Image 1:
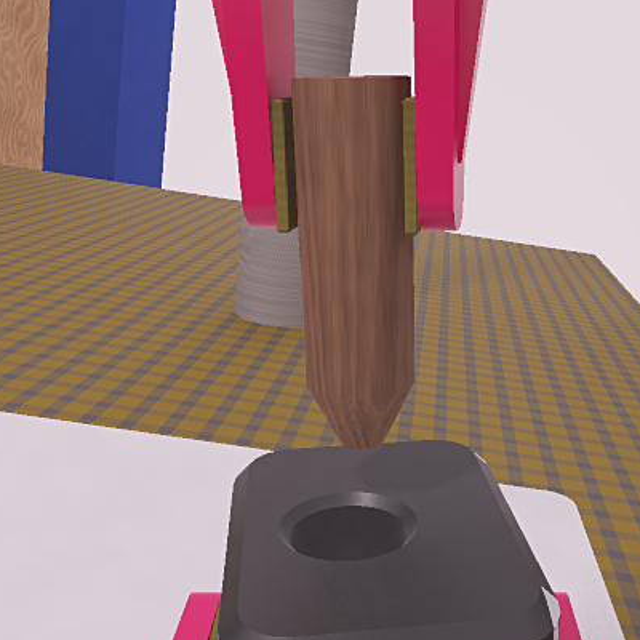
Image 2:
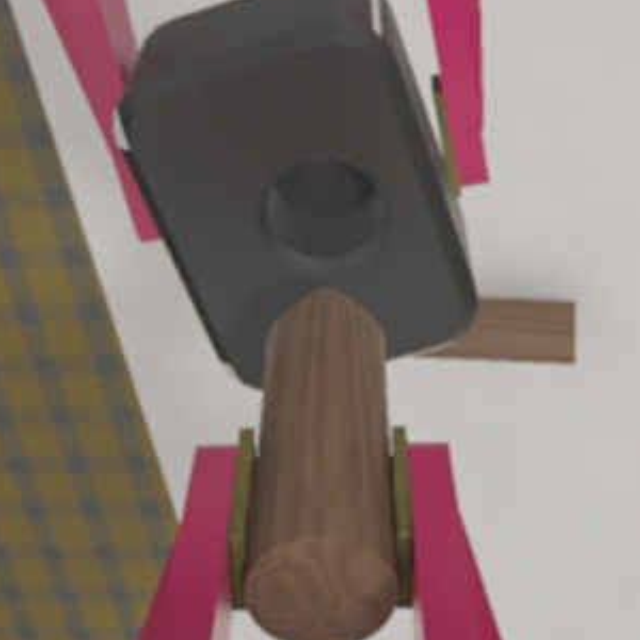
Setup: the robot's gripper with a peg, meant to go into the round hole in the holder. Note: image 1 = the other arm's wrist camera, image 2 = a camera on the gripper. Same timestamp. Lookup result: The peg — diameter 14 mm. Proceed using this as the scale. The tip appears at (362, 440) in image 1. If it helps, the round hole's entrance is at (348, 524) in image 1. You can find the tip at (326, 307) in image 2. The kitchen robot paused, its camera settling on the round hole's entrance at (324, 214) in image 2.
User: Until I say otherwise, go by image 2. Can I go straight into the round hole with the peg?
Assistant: Not yet. Move the peg 0.001 m to the left and 0.009 m nearer to the camera. Then slide it straight in.
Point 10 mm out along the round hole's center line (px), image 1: (345, 449)
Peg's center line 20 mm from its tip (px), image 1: (357, 291)
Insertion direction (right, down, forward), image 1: [0.02, 0.96, 0.28]
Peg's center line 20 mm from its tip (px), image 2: (324, 411)
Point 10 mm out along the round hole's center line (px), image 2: (323, 256)
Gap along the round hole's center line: 0.007 m
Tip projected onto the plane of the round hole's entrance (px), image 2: (327, 276)
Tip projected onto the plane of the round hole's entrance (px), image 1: (363, 490)
